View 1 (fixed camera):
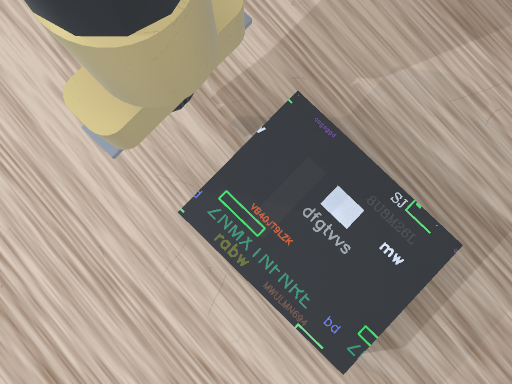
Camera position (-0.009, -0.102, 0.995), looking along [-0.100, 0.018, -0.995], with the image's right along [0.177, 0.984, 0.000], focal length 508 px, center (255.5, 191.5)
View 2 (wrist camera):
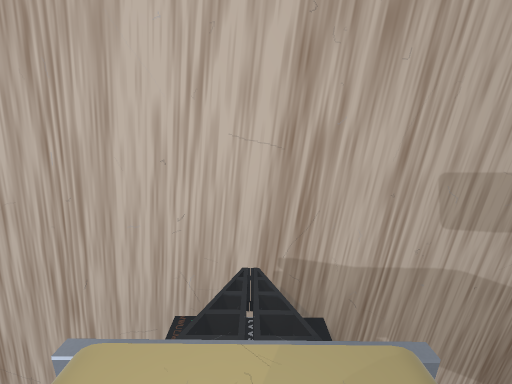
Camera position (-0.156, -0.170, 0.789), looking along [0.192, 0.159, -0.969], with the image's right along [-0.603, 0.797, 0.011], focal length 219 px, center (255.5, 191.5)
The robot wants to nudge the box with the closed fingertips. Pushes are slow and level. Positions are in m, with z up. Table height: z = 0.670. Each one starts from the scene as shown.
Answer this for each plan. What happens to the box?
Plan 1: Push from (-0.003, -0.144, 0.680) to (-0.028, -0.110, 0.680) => It slides, and turns clockwise by about 20° (seen from above).
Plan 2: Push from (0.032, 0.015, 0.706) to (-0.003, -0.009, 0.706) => It slides, and turns counterclockwise by about 10° (seen from above).
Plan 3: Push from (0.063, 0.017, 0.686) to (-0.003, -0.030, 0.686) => It slides, and turns counterclockwise by about 5° (seen from above).
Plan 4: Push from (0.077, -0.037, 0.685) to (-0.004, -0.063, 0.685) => It slides along with almost no turn.
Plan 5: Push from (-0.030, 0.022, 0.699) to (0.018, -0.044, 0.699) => It slides, and turns clockwise by about 30° (seen from above).
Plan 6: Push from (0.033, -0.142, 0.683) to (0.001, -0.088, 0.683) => It slides along with almost no turn.
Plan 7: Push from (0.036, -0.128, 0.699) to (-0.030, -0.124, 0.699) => It slides, and turns clockwise by about 15° (seen from above).
